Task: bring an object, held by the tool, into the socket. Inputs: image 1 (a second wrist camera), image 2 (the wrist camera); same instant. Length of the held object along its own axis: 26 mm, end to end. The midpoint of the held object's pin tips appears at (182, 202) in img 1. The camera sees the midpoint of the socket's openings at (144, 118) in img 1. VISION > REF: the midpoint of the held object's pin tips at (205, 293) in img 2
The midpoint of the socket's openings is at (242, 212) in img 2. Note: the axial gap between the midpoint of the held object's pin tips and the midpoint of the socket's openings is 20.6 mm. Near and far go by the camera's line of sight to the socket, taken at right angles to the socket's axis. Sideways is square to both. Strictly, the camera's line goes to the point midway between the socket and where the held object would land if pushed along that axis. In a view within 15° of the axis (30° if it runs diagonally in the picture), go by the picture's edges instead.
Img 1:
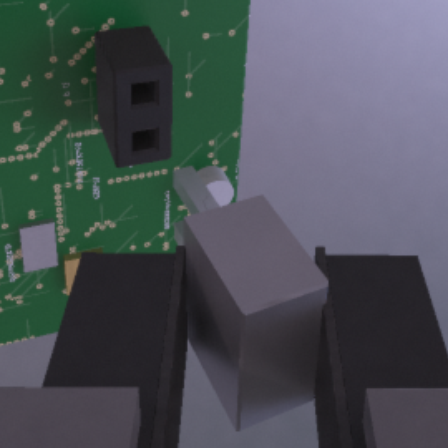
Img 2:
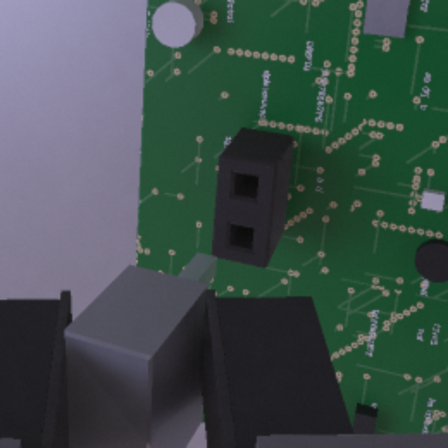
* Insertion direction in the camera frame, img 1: [-0.37, -0.50, 0.78]
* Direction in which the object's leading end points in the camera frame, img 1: [-0.45, -0.49, 0.75]
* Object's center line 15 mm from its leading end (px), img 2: (153, 361)
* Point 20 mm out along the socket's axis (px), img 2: (202, 279)
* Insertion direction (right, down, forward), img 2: [0.34, -0.30, 0.89]
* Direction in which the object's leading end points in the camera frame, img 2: [0.42, -0.29, 0.86]
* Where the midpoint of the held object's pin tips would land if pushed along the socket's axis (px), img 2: (246, 222)
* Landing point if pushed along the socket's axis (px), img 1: (139, 111)
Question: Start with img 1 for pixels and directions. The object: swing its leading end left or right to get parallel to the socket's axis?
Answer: Right
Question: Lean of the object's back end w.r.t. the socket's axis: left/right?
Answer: Right
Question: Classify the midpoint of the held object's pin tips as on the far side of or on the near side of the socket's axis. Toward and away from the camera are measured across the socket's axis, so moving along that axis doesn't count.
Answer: Near side
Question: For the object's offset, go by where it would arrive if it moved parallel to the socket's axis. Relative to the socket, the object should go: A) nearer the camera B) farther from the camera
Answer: B
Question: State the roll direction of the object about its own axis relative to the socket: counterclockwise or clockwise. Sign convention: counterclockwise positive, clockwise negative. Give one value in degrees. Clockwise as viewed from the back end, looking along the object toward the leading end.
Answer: 1
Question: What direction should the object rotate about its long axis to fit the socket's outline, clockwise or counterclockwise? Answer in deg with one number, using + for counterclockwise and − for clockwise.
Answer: -1
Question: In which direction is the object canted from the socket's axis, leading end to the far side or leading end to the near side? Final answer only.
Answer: Near side
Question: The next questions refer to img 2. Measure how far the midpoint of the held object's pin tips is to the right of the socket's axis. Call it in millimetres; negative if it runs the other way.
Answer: 1.1
